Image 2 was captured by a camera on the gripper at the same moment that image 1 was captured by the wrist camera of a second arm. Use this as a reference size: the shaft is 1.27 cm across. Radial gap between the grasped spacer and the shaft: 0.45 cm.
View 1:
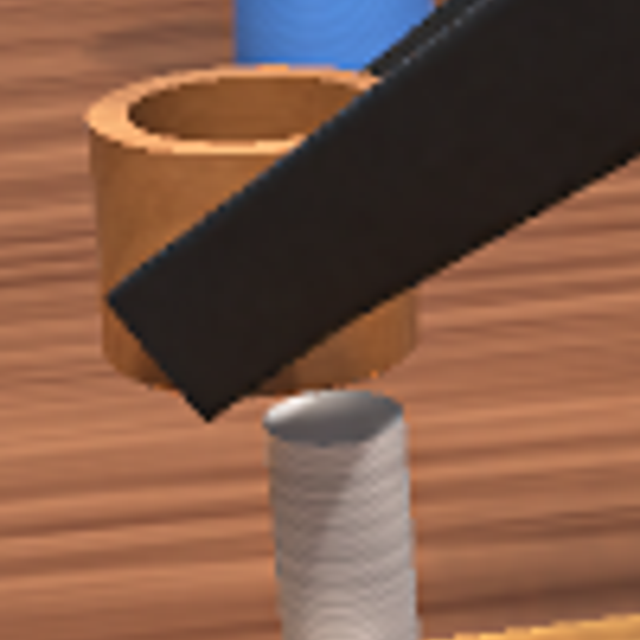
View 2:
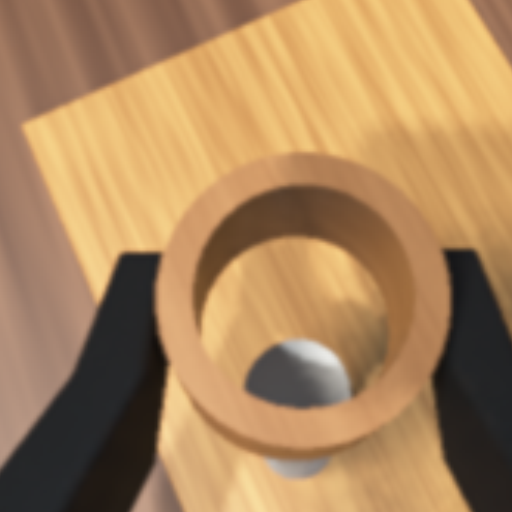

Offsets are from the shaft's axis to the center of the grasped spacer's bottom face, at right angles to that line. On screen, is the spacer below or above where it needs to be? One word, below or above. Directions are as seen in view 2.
above

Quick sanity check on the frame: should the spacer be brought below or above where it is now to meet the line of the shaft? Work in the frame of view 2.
Below

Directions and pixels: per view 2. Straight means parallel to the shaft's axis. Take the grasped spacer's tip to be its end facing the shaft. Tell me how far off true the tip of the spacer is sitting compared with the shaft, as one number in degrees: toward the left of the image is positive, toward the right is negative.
2.5°
